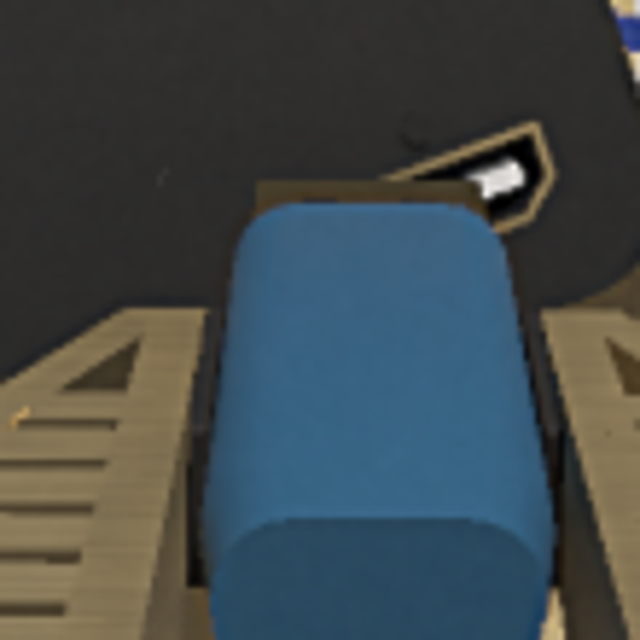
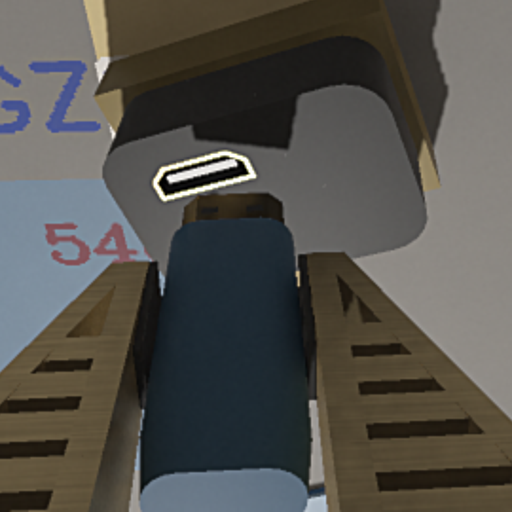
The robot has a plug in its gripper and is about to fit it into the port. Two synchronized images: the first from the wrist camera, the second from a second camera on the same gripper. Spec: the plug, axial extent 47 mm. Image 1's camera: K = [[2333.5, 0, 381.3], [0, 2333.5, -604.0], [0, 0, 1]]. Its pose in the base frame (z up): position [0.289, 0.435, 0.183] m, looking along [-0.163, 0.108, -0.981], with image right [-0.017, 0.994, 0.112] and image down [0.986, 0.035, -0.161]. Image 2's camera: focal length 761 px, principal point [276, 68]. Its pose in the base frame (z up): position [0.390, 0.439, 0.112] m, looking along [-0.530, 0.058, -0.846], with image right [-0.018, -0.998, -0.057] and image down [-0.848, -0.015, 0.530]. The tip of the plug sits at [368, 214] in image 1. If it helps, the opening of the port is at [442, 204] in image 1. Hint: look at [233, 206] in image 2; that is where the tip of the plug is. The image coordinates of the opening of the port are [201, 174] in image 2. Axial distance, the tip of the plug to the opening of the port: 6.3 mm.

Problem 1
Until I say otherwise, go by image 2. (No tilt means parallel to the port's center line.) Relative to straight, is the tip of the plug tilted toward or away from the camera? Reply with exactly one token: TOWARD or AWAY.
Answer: AWAY
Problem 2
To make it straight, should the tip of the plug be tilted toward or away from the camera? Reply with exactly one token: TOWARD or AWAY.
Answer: TOWARD
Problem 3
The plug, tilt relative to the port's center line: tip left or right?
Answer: left
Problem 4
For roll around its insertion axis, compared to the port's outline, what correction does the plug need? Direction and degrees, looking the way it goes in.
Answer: Counterclockwise 19°
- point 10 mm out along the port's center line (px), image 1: [465, 233]
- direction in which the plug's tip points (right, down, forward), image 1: [-0.01, -0.01, 1.00]
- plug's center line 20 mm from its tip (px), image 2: [230, 298]
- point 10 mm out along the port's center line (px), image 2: [190, 221]
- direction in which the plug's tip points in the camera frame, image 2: [-0.03, -0.38, 0.93]
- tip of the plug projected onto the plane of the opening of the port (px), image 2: [238, 177]
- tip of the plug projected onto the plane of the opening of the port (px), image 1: [358, 197]
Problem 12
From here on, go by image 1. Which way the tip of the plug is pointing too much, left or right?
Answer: It points too much to the right.
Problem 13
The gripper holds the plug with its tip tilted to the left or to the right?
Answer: The tip is tilted to the right.
